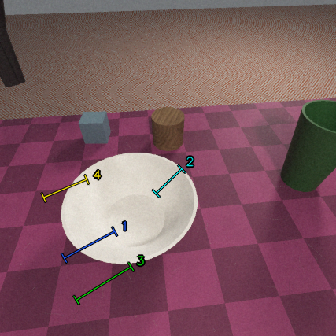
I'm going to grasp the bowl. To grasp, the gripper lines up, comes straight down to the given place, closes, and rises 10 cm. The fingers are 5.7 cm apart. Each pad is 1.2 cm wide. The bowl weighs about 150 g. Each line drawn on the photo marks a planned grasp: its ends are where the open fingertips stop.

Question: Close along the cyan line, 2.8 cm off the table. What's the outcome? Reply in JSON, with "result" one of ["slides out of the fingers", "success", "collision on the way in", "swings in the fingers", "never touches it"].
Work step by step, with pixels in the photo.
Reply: Open fingertips: (155, 193) and (181, 168)
Way in: clear.
The fingers overlap it by 2.2 cm from their tips.
Width at the pads: 2.1 cm
Once gripped, the pads press on it about 20° from head-on.
Weight: about 150 g
Center of mass: (133, 210), 6.8 cm horizontally from the middle of where it's gripped
That's more twist than the pads can resist.
Answer: {"result": "swings in the fingers"}
